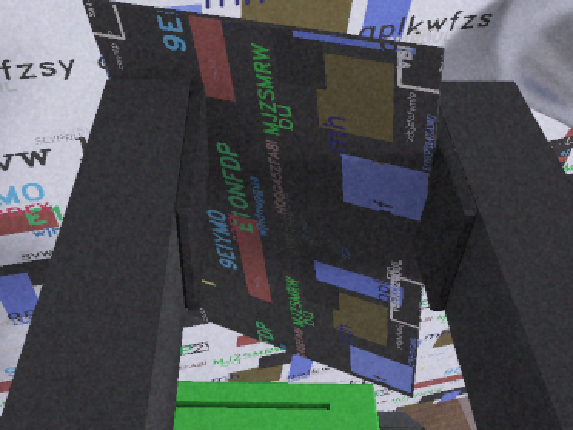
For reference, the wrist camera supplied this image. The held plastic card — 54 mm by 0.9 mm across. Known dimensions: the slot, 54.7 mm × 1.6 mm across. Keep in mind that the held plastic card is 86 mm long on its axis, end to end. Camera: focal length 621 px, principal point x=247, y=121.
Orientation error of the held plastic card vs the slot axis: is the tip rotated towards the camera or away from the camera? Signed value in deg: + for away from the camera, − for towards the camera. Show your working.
Tip at x=292, y=351
50 mm back along its center line: x=268, y=200
If it were straight, that would be at x=314, y=222
The difference has a component of 21.2 px away from the camera
At about 4.82 px/mm, that's 21.2 / 4.82 = 4.4 mm
Its rear end leans asin(4.4 / 50) = 5° that way, so its tip points towards the camera
Final answer: -5

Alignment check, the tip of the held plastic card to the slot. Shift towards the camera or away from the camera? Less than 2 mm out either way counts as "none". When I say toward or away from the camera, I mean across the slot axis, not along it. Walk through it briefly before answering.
Tip at x=292, y=351, slot at x=220, y=404
Gap along the axis ≈ 25.1 mm
Pushed straight in, it lands at x=285, y=394
Its miss has a component of 16.3 px away from the camera
Scale that way ≈ 4.09 px/mm
Offset = 16.3 / 4.09 = 4.0 mm
Final answer: Towards

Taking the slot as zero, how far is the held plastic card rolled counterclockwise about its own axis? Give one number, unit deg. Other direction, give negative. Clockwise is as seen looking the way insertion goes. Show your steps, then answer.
Across its tip, its midline runs from x=194, y=314 to x=406, y=393
Matched to the slot, that would run from x=180, y=357 to x=408, y=345
So it's rolled about 25° clockwise
Final answer: -25

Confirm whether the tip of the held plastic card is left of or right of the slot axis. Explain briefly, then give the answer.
Tip at x=292, y=351, slot at x=220, y=404
Gap along the axis ≈ 25.1 mm
Pushed straight in, it lands at x=285, y=394
Its miss has a component of 63.9 px right
Scale that way ≈ 3.98 px/mm
Offset = 63.9 / 3.98 = 16.1 mm
Final answer: Right

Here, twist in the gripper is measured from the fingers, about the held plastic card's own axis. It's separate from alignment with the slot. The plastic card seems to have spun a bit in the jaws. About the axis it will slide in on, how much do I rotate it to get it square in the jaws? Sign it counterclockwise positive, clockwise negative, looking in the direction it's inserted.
25°

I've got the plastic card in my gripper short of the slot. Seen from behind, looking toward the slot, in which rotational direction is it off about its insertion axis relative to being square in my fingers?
Clockwise
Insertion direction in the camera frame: [-0.02, 0.70, 0.72]
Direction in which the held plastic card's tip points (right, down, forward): [0.13, 0.76, 0.64]
